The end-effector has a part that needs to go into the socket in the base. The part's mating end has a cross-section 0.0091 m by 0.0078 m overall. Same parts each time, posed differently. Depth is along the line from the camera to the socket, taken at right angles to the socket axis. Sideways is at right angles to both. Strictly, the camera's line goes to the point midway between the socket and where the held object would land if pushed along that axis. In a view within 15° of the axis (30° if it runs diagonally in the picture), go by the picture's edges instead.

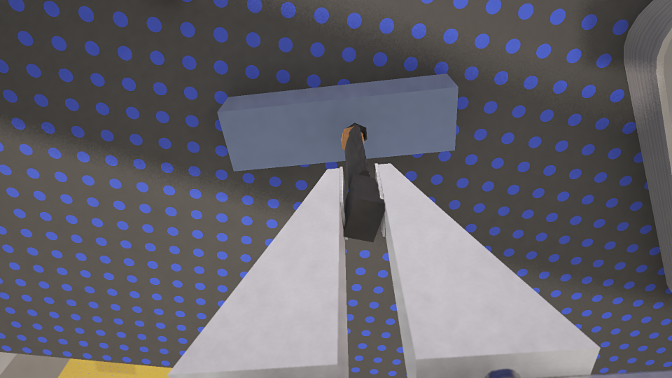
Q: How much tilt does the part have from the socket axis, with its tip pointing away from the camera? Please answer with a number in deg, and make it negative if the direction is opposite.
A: 1

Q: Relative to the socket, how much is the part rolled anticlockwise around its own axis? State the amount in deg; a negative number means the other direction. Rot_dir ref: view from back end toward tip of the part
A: -20

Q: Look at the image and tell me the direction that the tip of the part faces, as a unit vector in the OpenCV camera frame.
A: [-0.03, -0.51, 0.86]

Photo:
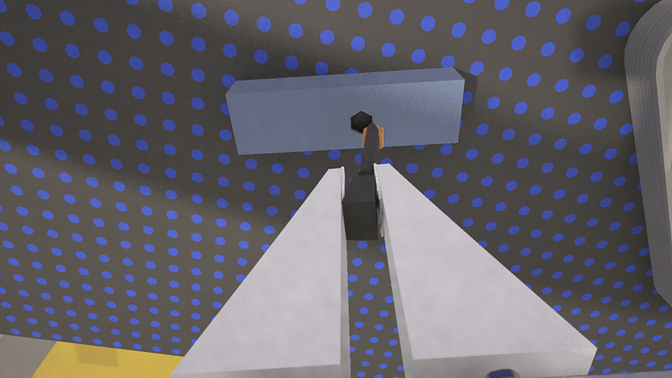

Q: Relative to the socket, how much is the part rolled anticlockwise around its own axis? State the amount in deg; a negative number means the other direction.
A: 3

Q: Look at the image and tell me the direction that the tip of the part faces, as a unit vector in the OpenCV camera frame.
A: [0.15, -0.53, 0.84]

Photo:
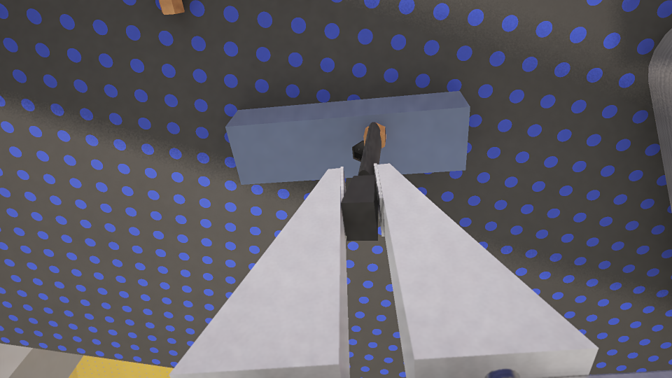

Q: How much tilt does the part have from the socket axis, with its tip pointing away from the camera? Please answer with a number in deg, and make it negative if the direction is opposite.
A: -1

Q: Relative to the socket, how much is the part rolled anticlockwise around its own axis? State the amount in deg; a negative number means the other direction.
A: 2

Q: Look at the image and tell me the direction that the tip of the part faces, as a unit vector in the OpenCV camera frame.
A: [0.16, -0.54, 0.83]

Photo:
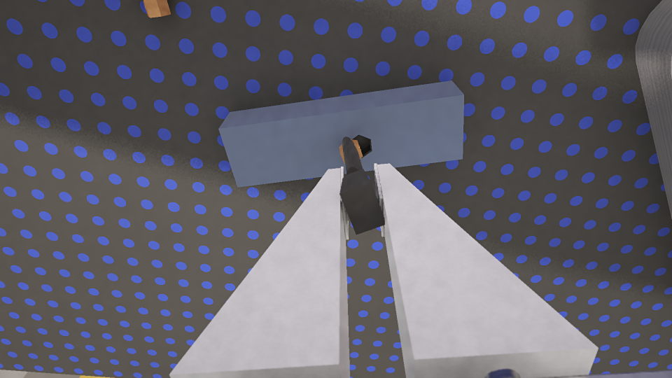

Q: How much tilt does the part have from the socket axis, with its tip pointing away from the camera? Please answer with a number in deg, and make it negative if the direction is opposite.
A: 9

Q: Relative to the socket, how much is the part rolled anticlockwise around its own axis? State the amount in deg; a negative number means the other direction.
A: 12

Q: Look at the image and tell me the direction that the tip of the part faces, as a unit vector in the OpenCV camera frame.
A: [-0.03, -0.37, 0.93]

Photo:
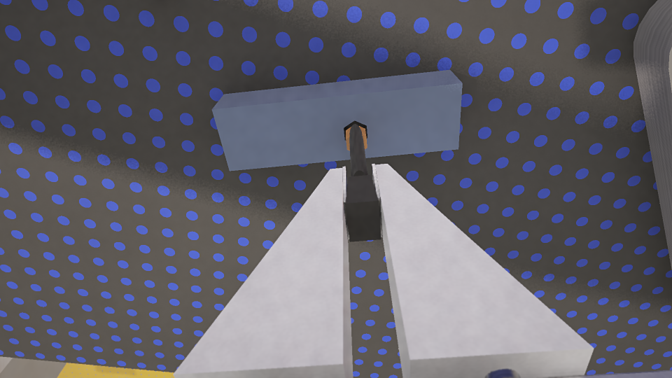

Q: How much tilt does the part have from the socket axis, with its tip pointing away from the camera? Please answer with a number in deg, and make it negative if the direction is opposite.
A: 0

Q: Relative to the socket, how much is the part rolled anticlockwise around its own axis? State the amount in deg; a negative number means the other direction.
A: 0

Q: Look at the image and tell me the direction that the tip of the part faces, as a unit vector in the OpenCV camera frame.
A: [0.01, -0.52, 0.85]

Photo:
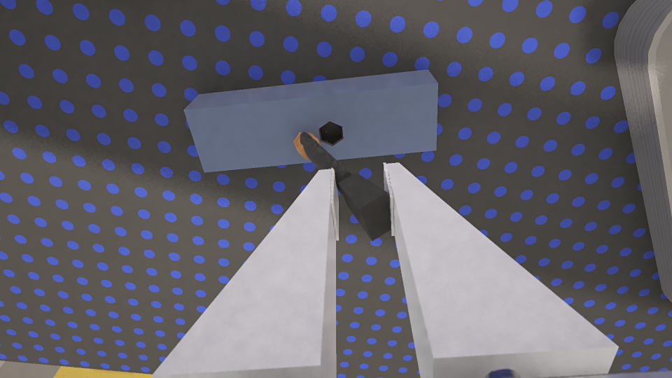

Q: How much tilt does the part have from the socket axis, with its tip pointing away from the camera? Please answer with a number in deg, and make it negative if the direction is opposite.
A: 5

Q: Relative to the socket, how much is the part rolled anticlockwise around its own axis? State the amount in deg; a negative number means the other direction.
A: 14

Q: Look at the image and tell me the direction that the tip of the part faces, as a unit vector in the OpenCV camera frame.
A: [-0.42, -0.45, 0.79]

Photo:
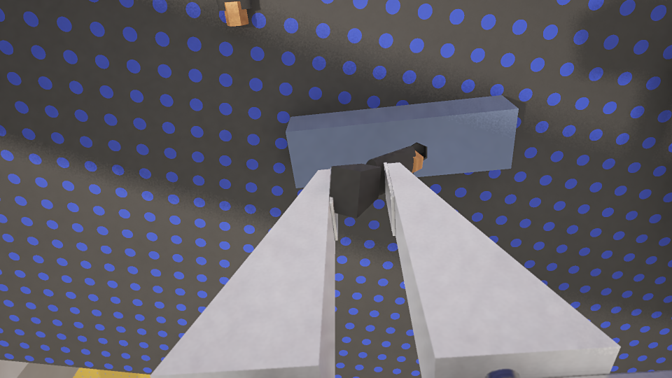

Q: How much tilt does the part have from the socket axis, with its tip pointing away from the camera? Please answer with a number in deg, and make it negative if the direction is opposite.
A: 27

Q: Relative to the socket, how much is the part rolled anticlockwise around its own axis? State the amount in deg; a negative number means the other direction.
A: -6

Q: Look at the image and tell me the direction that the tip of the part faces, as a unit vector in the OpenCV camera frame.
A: [0.49, -0.21, 0.85]
